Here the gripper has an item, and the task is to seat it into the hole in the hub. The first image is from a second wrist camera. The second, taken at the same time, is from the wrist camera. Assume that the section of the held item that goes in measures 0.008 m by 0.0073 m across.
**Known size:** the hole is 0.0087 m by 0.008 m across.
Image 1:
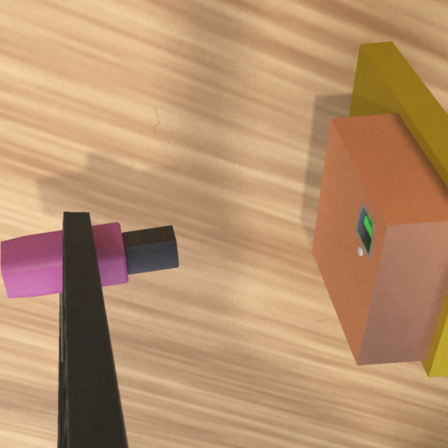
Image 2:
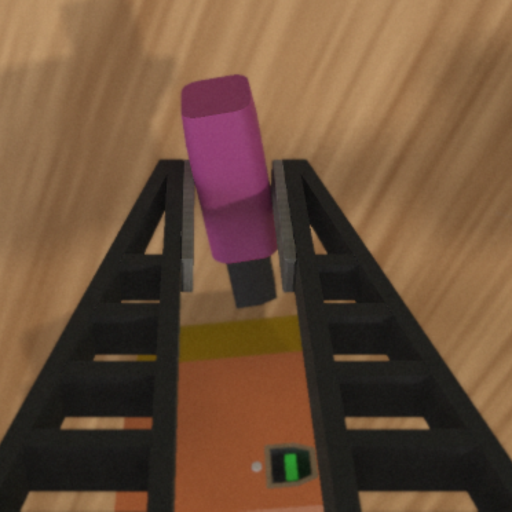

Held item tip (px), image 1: (175, 244)
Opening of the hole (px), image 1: (365, 228)
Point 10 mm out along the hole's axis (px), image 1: (320, 232)
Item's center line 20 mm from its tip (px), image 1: (90, 257)
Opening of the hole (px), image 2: (290, 464)
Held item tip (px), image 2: (255, 291)
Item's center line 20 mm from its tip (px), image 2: (237, 201)
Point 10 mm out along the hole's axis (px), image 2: (286, 429)
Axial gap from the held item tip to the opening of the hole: 42.4 mm
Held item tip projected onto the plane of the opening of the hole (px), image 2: (277, 455)
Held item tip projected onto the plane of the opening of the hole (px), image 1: (360, 229)
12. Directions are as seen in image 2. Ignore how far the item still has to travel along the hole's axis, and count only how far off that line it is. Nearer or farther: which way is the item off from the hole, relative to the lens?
Farther
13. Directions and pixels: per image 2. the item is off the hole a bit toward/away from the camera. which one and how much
away, 2.7 mm
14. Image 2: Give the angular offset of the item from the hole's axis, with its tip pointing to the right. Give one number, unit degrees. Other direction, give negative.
3
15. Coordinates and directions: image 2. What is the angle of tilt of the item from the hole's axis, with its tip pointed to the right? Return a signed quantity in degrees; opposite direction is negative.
3
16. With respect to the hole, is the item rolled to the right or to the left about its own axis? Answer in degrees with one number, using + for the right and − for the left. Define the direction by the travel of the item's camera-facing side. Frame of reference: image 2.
1
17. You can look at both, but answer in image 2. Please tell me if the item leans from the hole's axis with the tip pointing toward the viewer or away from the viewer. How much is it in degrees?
Away, 2°
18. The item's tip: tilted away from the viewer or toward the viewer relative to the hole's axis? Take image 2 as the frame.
Away
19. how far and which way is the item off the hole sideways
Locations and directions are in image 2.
2.4 mm left
